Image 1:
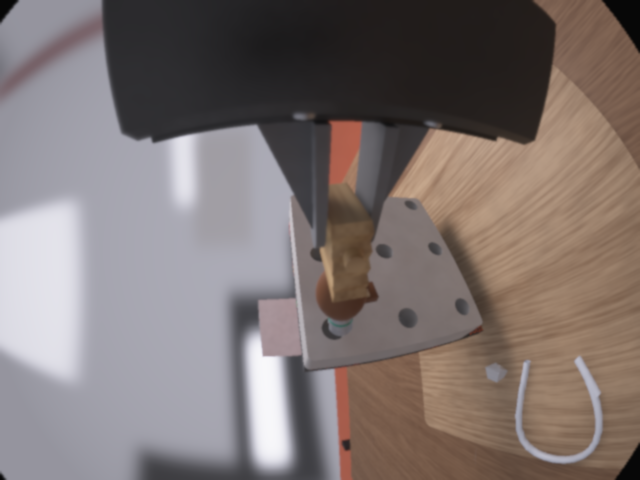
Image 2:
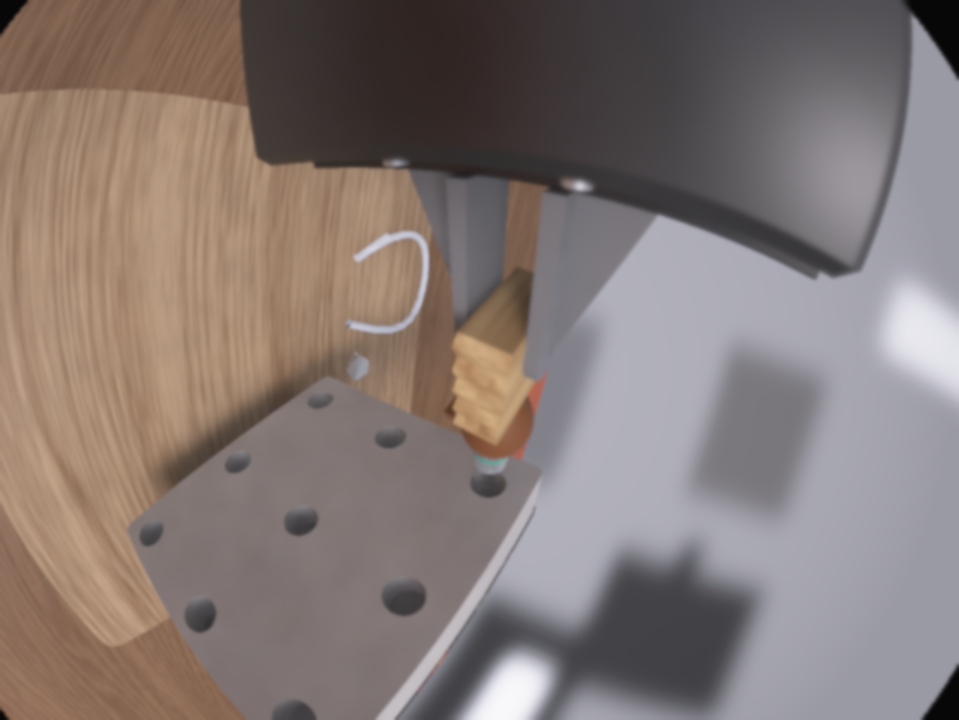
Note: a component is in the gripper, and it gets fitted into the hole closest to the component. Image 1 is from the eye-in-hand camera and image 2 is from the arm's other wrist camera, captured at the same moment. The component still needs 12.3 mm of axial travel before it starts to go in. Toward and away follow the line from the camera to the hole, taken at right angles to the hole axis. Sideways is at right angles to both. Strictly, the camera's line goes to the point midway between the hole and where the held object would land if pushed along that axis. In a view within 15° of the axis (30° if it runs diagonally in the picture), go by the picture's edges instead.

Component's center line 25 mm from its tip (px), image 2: (495, 432)
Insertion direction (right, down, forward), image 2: [0.00, 0.83, 0.56]
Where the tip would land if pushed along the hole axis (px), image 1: (337, 332)
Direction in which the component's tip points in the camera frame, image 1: [0.09, 0.78, 0.62]
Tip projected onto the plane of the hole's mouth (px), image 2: (488, 476)
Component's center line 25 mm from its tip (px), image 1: (341, 302)
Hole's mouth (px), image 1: (333, 328)
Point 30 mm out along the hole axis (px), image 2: (491, 438)
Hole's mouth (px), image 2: (488, 483)
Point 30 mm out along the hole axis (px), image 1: (342, 310)
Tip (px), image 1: (340, 326)
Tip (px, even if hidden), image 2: (490, 459)
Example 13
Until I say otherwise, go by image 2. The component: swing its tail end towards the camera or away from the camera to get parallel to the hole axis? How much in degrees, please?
Away, 15°
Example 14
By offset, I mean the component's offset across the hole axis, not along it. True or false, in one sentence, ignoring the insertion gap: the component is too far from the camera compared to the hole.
True, it is too far from the camera.
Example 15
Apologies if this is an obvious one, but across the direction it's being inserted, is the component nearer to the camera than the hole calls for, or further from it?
further
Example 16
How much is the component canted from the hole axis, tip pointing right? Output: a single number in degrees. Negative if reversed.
-2
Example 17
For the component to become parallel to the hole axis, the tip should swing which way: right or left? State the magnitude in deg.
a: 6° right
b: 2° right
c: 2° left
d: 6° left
b
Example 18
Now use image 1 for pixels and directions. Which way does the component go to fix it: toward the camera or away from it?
Away from the camera, 2 mm.
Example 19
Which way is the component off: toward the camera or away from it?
Toward the camera, 2 mm.
